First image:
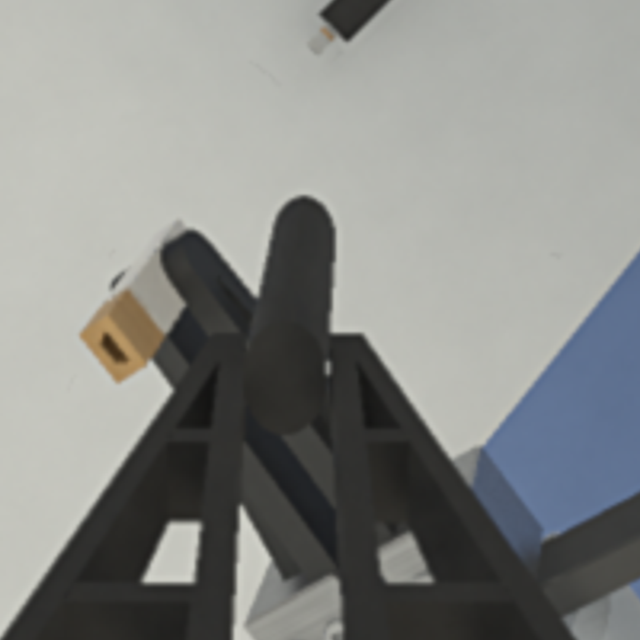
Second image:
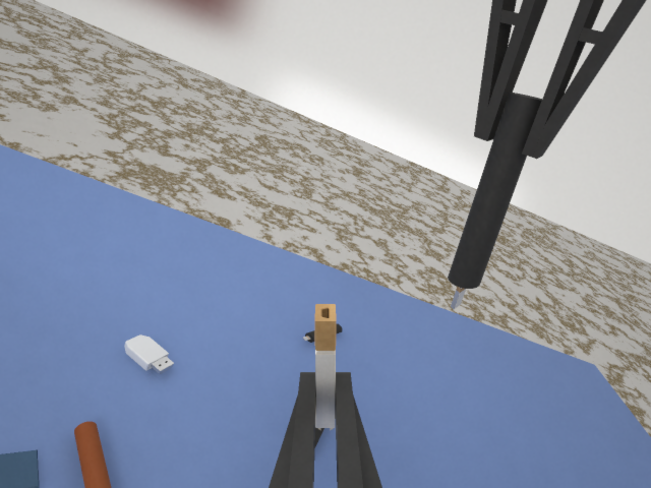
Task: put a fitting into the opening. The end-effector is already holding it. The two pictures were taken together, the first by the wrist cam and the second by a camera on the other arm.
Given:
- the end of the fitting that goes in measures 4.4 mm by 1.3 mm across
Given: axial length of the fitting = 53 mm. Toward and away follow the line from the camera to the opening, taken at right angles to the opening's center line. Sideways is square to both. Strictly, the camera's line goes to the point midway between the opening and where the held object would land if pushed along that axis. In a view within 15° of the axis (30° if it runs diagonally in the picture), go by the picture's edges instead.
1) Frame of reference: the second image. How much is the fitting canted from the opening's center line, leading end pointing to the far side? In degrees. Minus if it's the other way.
-1.7
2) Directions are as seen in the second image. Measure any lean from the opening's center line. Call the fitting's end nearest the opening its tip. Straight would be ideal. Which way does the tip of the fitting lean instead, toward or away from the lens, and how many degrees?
Toward the lens, 1.7°
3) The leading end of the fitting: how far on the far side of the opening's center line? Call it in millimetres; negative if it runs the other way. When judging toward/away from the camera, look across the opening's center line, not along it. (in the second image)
5.3
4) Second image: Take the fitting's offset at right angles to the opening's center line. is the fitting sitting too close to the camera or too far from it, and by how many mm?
too far from the camera, 5.3 mm
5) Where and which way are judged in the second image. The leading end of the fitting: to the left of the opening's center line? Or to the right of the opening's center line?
right
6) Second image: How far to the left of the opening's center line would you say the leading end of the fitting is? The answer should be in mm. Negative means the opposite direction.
-32.5
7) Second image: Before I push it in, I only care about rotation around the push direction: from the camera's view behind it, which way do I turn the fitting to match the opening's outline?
Counterclockwise
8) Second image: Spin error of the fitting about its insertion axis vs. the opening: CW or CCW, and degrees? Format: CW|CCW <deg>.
CW 37.1
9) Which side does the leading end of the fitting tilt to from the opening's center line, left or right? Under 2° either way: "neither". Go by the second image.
left
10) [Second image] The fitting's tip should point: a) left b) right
b
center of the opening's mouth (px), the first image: (112, 350)
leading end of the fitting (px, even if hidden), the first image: (306, 223)
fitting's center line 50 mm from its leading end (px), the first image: (286, 368)
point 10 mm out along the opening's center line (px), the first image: (88, 385)
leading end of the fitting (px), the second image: (455, 305)
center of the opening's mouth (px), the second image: (325, 312)
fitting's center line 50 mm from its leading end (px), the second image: (524, 108)
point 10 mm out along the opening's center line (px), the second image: (325, 277)
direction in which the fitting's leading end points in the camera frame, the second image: [-0.20, 0.90, 0.39]
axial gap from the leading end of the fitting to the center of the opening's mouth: 1.6 mm
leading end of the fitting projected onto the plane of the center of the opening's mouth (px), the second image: (454, 311)
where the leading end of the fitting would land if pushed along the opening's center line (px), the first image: (308, 218)
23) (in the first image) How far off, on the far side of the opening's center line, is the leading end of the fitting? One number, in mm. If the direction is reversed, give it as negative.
-30.5
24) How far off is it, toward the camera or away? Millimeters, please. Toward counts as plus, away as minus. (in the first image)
+30.5 mm
